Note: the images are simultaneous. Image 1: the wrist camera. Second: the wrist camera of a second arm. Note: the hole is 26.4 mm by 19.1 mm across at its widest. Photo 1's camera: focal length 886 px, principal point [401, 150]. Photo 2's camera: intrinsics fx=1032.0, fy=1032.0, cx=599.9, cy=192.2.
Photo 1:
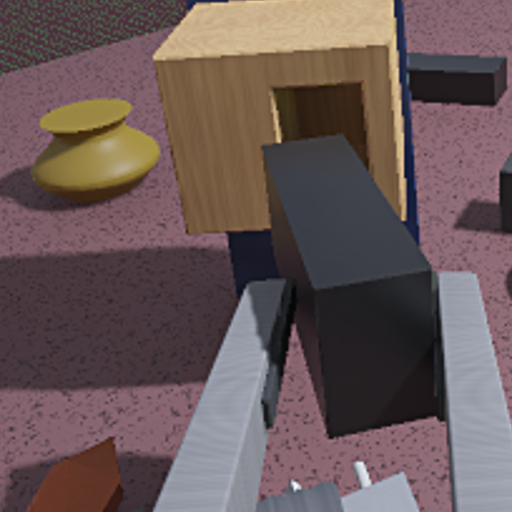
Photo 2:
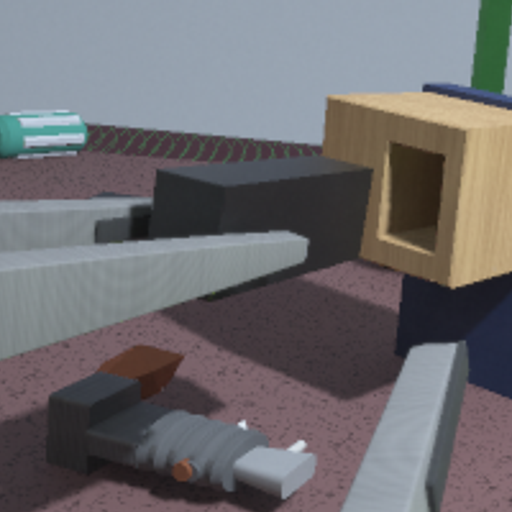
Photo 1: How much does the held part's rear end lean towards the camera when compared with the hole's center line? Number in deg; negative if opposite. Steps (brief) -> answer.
Tip at [307, 194]
50 mm back along its center line: [362, 316]
If it were straight, that would be at [274, 351]
The difference has a component of 42.0 px towards the camera
At about 5.78 px/mm, that's 42.0 / 5.78 = 7.3 mm
Its rear end leans asin(7.3 / 50) = 8° that way, so its tip points away from the camera
So: 8
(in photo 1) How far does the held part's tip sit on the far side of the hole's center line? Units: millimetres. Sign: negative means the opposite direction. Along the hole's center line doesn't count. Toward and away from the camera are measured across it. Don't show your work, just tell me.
0.0
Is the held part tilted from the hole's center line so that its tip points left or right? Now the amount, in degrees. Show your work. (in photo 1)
Tip at [307, 194]
50 mm back along its center line: [362, 316]
If it were straight, that would be at [274, 351]
The difference has a component of 78.7 px right
At about 6.96 px/mm, that's 78.7 / 6.96 = 11.3 mm
Its rear end leans asin(11.3 / 50) = 13° that way, so its tip points left
So: 13° left
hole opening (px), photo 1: [323, 142]
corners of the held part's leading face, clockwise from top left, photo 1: [260, 144], [342, 133], [351, 242], [273, 254]
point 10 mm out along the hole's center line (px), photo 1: [319, 161]
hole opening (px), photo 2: [410, 197]
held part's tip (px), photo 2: [338, 206]
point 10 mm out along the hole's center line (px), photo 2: [385, 201]
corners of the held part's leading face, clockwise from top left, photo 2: [317, 155], [374, 168], [359, 258], [303, 244]
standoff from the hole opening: 26.3 mm
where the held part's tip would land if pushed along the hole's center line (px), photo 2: [408, 195]
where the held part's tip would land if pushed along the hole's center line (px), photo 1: [319, 141]
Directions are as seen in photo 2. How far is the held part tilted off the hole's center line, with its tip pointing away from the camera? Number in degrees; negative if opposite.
16
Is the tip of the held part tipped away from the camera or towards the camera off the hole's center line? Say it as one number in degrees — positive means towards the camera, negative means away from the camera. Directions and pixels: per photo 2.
-16
